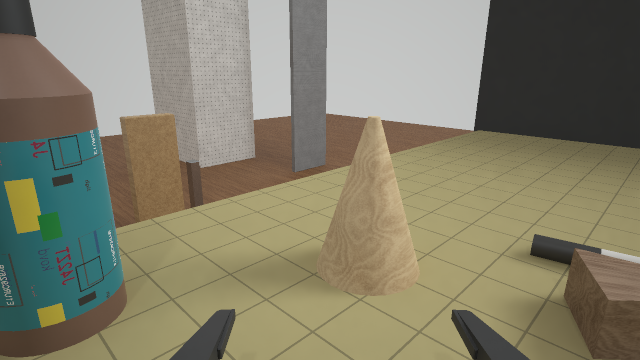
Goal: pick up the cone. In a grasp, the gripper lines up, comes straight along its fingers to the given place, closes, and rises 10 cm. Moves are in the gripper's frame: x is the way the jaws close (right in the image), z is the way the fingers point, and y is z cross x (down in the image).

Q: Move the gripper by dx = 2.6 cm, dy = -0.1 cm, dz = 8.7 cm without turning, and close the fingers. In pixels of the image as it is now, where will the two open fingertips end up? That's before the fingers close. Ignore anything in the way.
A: (309, 221) and (445, 221)

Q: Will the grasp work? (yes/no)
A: no

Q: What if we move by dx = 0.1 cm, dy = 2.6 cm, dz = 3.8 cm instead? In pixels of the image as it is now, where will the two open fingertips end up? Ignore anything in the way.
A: (256, 308) and (421, 308)

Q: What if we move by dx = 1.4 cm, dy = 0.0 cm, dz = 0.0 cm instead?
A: (271, 313) and (486, 313)

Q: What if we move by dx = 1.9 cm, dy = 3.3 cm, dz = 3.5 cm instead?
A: (291, 323) and (457, 324)

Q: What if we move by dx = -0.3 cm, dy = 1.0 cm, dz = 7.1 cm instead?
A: (258, 250) and (402, 250)

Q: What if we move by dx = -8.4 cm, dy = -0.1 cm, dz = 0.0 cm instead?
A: (16, 310) and (234, 310)
